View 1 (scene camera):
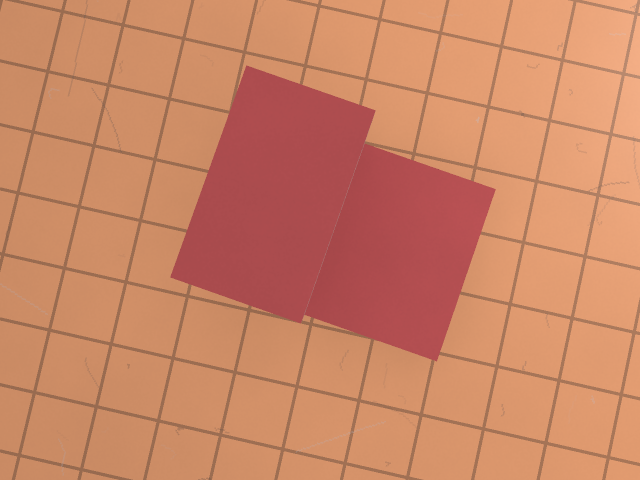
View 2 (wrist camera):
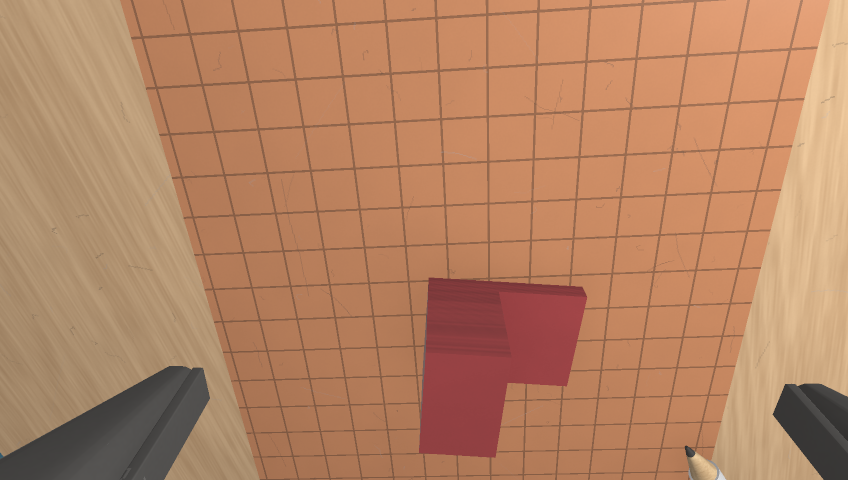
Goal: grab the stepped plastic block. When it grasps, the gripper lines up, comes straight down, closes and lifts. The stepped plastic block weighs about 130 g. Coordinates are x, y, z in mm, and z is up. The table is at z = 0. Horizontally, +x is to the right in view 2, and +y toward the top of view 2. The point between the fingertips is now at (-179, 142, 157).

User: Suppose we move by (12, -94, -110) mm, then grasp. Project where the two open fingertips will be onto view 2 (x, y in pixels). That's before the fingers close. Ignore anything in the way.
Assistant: (372, 377) and (592, 383)

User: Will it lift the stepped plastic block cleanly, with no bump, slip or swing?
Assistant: Yes.

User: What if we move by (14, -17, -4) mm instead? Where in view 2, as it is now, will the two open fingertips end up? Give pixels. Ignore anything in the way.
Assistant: (305, 440) and (815, 455)

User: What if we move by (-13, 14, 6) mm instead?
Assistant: (91, 334) and (740, 351)

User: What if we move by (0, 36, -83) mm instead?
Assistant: (301, 89) and (643, 95)

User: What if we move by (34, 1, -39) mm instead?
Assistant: (414, 272) and (828, 282)

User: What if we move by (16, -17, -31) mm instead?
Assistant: (337, 349) and (747, 360)

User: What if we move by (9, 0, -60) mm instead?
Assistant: (326, 235) and (681, 243)

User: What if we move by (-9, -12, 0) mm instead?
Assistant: (171, 430) and (706, 446)
